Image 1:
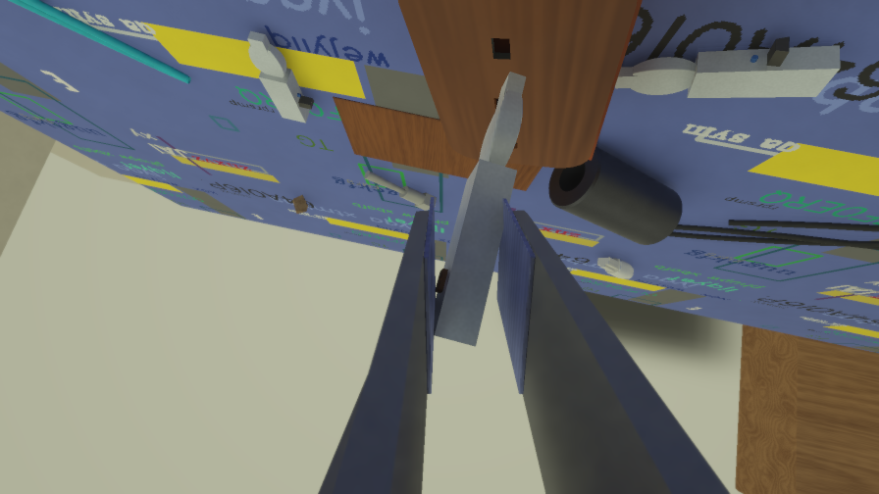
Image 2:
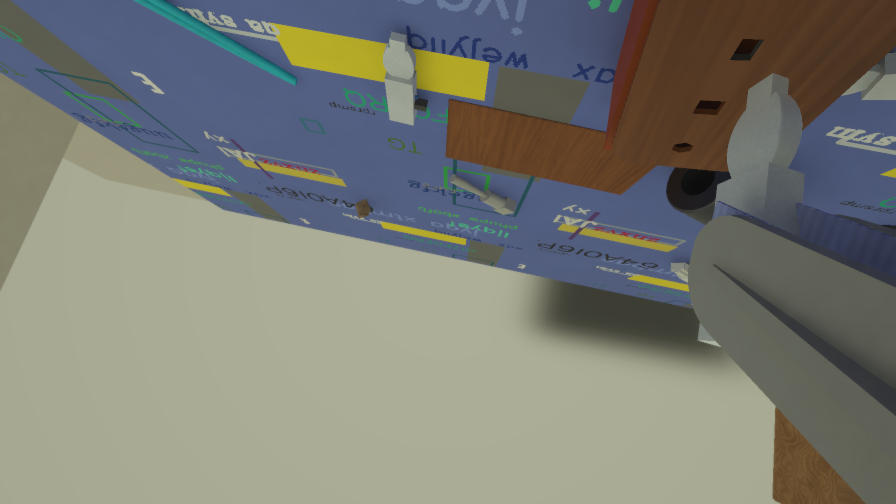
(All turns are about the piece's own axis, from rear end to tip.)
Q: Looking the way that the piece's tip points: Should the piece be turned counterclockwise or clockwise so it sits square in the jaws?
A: counterclockwise
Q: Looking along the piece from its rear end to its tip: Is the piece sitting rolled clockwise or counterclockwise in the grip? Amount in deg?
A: clockwise, 9°
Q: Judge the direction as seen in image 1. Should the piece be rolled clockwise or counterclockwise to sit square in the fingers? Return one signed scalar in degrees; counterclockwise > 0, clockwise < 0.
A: +9
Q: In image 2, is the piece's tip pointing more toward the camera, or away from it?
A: away
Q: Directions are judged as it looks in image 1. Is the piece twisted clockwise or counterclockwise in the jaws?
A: clockwise
